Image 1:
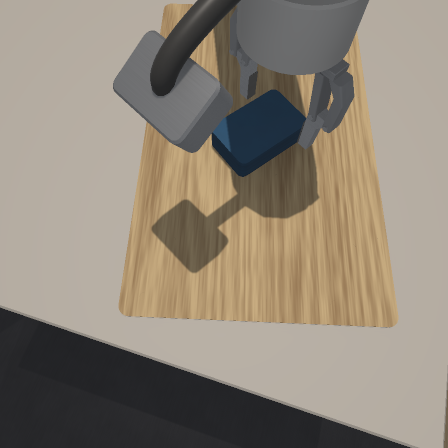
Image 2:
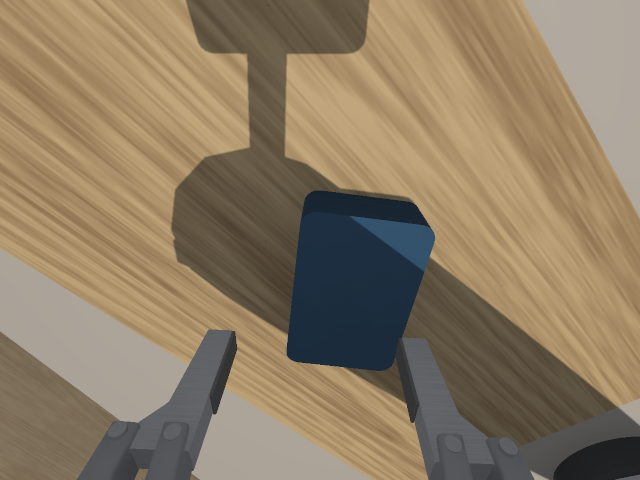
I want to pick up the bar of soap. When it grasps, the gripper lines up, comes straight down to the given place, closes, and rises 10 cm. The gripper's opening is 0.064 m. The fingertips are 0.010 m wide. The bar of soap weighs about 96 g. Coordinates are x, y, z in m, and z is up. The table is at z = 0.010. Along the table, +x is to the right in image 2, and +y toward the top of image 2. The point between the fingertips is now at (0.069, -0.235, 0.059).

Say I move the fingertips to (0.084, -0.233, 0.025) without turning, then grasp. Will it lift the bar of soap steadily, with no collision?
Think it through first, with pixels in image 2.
Open fingertips: (284, 285) and (415, 291)
Their height above the table: 0.015 m
Way in: clear.
The fingers overlap it by 0.010 m from their tips.
Width at the pads: 0.056 m
Once gripped, the pads press on it about 5° from head-on.
Weight: about 96 g
Center of mass: (350, 286), 0.001 m horizontally from the middle of where it's gripped
The pads can hold that.
Answer: Yes.

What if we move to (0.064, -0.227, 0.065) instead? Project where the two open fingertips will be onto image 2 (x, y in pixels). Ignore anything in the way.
(214, 335) and (387, 343)
